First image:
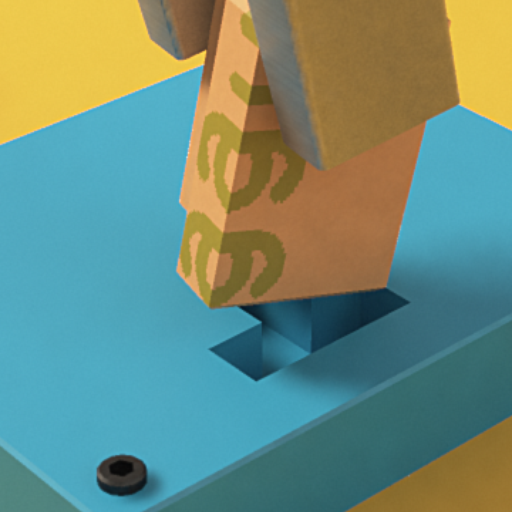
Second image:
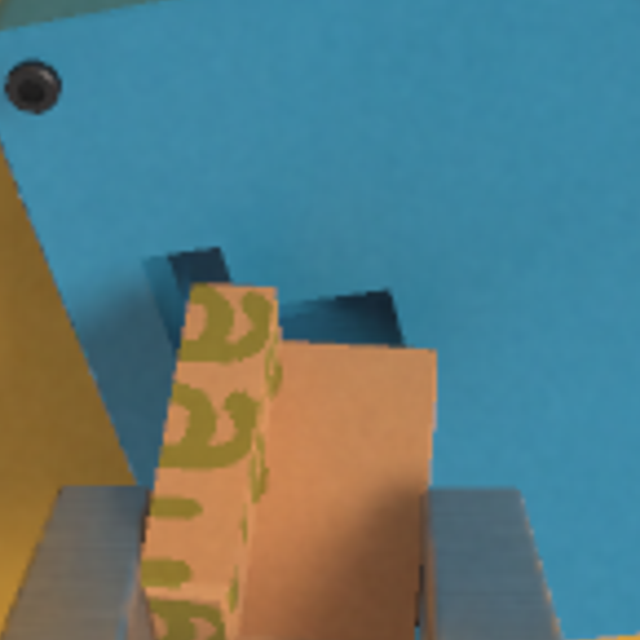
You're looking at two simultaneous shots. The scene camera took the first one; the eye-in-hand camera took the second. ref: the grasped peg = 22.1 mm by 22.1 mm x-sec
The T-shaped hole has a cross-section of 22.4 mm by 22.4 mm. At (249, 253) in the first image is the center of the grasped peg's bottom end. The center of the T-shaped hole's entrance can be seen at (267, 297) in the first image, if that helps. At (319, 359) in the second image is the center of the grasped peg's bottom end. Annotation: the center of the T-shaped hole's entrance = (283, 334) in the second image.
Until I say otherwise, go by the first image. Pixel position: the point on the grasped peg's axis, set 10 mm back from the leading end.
(265, 173)
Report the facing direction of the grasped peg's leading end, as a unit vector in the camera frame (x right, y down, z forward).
[-0.17, 0.85, 0.50]
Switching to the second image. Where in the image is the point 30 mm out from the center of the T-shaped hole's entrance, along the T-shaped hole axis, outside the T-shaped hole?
(249, 561)
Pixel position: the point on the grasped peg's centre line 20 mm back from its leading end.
(297, 538)
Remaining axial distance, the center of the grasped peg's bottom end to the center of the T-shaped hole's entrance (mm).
3.7 mm
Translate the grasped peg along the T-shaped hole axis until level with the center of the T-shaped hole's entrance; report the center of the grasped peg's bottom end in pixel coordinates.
(323, 334)
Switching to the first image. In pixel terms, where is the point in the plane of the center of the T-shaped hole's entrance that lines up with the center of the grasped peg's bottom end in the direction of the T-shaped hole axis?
(249, 281)
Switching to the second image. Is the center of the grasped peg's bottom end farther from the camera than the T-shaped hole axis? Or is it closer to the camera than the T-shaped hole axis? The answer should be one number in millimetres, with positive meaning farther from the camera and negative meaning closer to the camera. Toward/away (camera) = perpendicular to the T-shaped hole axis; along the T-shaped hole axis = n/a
-0.6
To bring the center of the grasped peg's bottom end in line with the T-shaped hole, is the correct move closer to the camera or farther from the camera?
Farther
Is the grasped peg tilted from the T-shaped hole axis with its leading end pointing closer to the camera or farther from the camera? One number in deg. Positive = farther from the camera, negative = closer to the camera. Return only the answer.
-12
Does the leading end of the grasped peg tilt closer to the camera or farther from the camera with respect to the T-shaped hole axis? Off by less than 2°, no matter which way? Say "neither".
Closer
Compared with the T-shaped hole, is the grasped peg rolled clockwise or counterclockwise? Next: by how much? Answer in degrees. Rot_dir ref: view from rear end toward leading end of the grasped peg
12° clockwise
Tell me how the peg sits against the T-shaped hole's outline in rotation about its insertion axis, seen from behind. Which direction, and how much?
Clockwise, 12 degrees
